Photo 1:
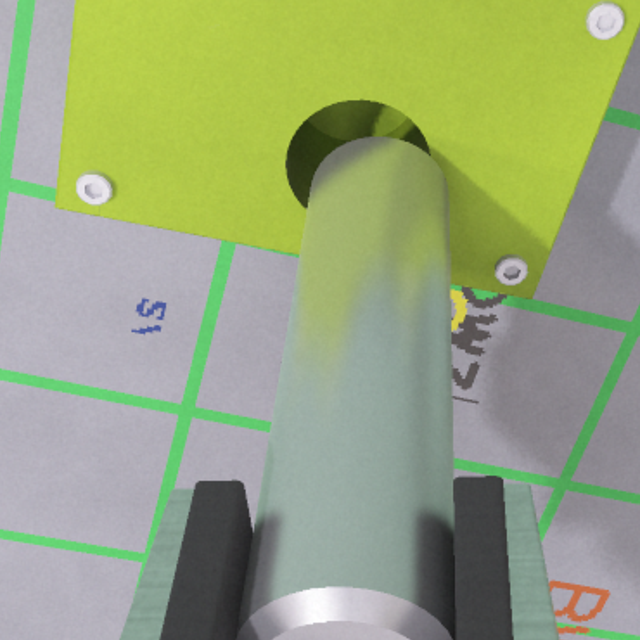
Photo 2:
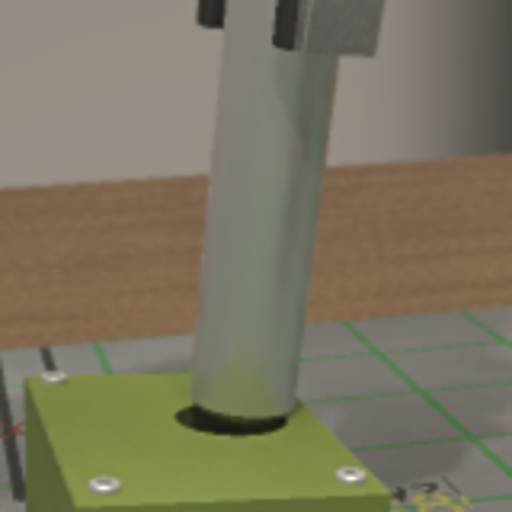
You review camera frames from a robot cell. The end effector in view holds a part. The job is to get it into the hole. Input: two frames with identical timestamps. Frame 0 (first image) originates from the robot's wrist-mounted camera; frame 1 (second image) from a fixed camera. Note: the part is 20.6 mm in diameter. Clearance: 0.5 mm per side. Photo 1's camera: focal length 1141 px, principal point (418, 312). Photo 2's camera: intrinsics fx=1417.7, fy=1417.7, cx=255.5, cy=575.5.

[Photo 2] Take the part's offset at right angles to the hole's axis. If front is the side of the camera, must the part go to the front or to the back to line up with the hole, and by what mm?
To the front, 4.6 mm.
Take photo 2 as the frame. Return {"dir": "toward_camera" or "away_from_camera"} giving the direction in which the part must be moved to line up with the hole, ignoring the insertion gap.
{"dir": "toward_camera"}
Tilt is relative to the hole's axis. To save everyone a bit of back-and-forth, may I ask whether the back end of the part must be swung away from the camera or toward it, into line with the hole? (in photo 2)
Away
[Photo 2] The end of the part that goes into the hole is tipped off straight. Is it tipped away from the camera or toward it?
away
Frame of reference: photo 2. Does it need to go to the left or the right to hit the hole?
left
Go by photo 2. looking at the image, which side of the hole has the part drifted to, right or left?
right
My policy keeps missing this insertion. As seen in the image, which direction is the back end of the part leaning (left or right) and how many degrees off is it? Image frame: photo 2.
Right, 3 degrees
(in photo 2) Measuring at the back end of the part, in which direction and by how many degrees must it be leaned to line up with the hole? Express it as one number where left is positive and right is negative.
+3°
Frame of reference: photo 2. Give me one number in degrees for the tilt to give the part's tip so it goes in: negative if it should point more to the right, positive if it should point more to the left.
-3°
